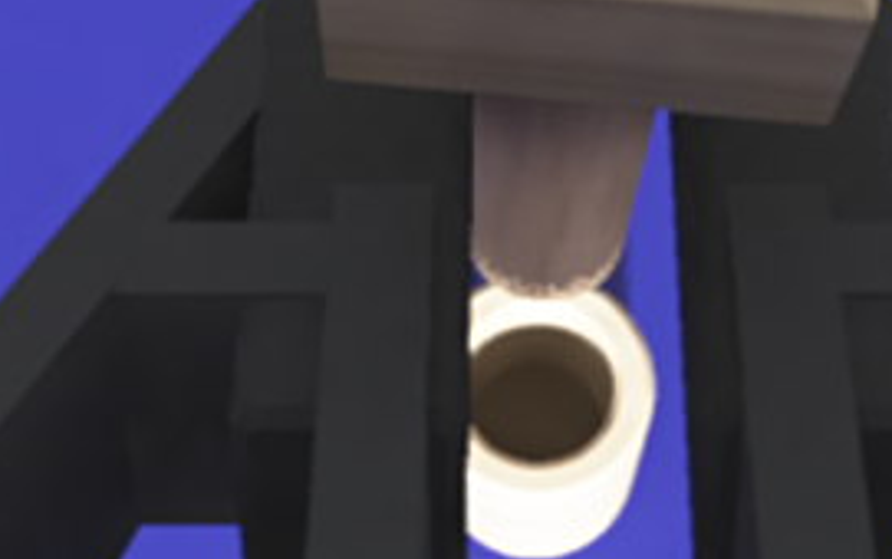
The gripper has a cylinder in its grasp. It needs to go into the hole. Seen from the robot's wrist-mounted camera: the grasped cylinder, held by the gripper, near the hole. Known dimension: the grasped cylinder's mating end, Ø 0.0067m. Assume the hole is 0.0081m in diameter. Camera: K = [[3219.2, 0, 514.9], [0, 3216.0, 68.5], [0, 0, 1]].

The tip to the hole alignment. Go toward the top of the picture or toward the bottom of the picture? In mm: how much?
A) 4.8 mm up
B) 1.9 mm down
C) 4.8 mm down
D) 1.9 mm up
B
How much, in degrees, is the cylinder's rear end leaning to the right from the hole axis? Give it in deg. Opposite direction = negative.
+1
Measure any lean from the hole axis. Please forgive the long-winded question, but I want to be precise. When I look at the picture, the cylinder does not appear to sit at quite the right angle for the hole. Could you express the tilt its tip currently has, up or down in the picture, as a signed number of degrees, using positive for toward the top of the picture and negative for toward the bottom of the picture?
-2°
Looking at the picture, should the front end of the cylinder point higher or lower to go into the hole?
higher
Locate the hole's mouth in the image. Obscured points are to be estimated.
(537, 384)
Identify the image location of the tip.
(545, 224)
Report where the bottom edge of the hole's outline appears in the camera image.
(538, 462)
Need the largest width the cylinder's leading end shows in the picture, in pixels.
160
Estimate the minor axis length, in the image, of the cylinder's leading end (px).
154
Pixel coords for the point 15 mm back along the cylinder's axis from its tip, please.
(558, 131)
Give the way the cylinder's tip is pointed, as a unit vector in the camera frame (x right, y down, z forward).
[-0.03, 0.28, 0.96]
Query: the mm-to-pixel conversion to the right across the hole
19.4
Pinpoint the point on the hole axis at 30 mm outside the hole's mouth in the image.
(542, 278)
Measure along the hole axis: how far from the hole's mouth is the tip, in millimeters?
Can't tell exactly from nearly end-on: probably 20 to 38 mm. A side view would help.
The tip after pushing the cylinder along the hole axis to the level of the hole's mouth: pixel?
(539, 347)
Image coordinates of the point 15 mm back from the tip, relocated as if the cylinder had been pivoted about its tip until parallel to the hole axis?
(548, 145)
